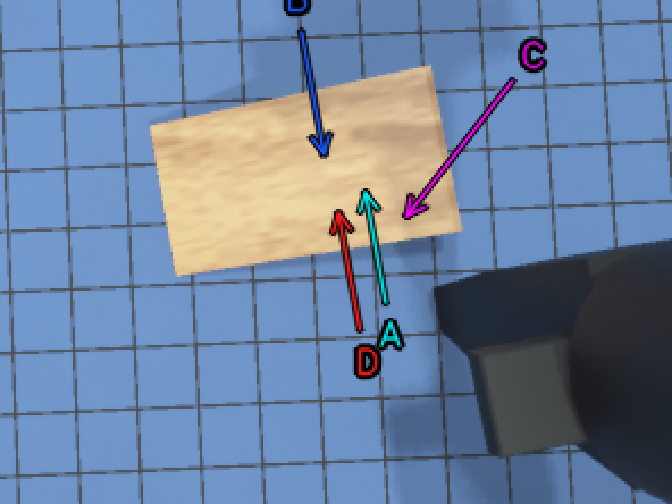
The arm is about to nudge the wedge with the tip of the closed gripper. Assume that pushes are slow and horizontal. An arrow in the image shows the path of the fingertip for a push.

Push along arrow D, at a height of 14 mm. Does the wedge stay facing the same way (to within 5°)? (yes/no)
yes
